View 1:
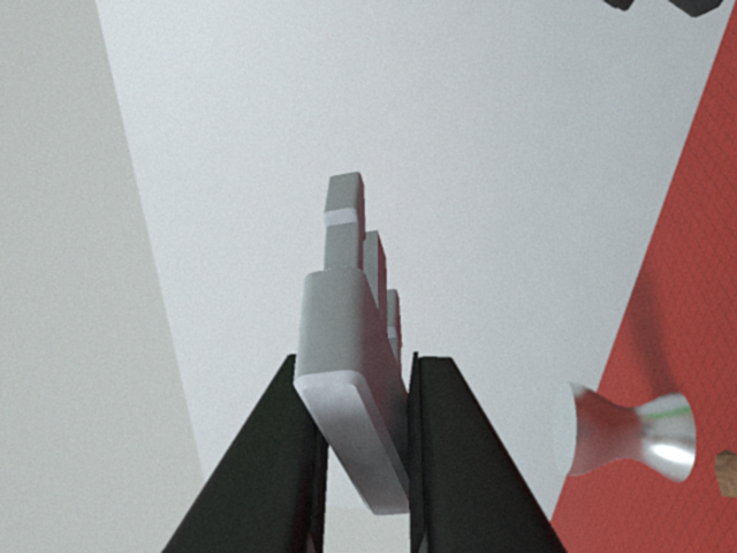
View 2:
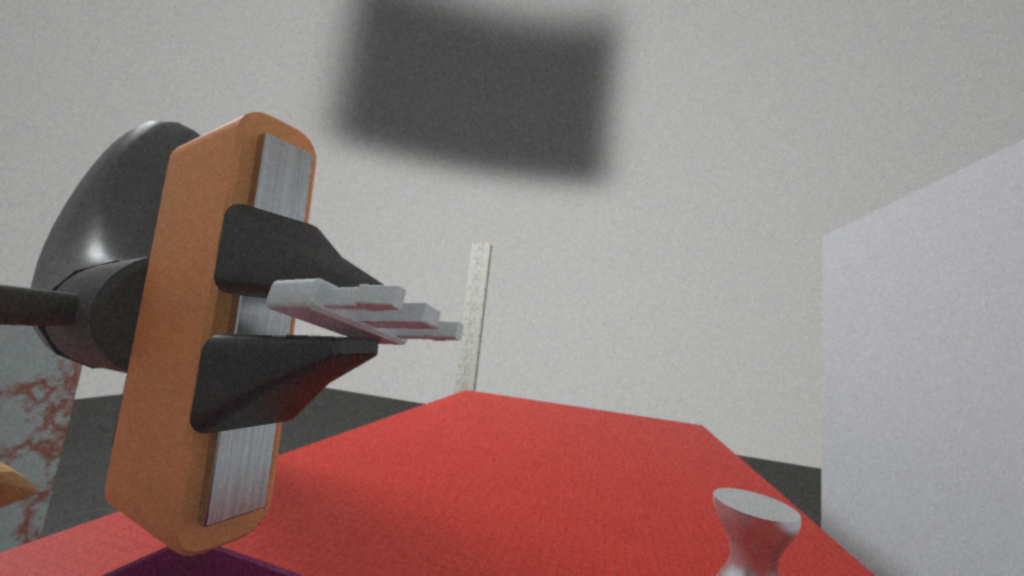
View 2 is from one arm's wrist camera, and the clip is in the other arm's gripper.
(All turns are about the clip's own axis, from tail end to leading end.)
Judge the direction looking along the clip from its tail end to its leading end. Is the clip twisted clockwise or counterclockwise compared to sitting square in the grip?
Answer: Counterclockwise
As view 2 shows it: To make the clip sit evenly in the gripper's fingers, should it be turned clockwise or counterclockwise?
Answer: Counterclockwise
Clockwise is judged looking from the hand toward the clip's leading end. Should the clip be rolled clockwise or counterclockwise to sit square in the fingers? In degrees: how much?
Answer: Clockwise, 14°
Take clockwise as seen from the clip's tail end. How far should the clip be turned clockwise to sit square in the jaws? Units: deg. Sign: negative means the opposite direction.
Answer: 14
